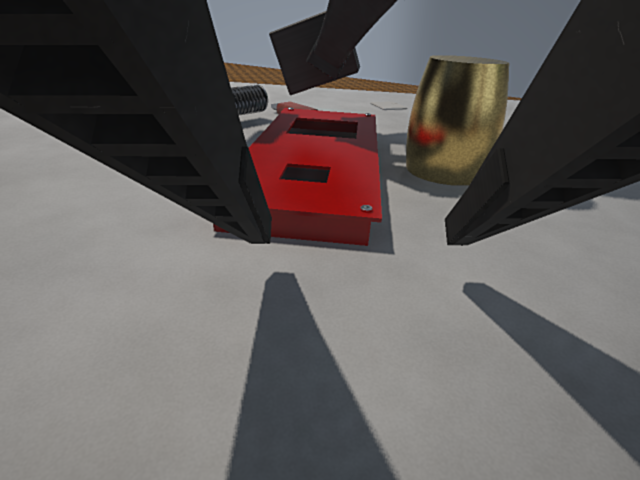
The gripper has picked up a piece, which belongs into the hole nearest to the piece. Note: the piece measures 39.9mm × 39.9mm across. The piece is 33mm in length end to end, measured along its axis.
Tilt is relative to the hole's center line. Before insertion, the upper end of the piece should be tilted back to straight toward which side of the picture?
Right
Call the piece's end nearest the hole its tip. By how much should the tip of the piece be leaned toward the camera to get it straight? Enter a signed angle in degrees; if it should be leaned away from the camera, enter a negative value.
-5°
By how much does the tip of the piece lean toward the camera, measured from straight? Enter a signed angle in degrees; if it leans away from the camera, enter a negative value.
5°
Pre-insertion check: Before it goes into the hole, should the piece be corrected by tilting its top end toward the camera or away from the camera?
Its top end should be tilted 5° toward the camera.
